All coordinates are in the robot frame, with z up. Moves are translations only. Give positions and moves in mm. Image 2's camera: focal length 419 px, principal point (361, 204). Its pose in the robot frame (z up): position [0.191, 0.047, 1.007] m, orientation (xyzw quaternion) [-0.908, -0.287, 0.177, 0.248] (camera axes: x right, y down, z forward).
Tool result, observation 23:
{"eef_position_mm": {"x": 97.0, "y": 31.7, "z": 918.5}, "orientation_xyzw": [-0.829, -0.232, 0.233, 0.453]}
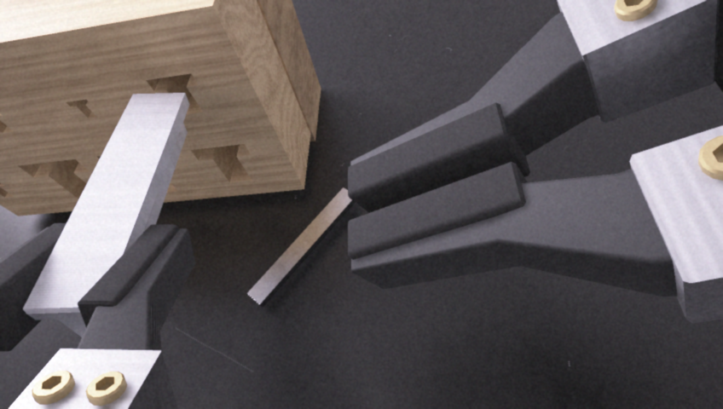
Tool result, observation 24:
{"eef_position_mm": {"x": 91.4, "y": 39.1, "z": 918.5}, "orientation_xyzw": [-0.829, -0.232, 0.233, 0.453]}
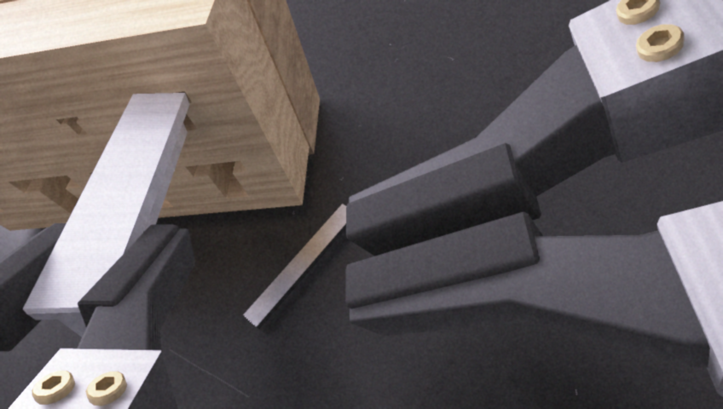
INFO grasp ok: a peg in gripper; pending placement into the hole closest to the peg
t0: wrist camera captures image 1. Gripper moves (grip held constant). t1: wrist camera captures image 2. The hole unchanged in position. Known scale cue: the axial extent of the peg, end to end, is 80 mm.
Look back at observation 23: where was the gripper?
{"x": 97.0, "y": 31.7, "z": 918.5}

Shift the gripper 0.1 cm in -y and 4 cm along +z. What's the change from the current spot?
{"x": 0.0, "y": -1.0, "z": 40.0}

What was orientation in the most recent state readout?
[-0.829, -0.232, 0.233, 0.453]

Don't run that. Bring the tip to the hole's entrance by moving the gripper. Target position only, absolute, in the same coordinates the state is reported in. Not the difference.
{"x": 91.3, "y": 40.6, "z": 916.6}
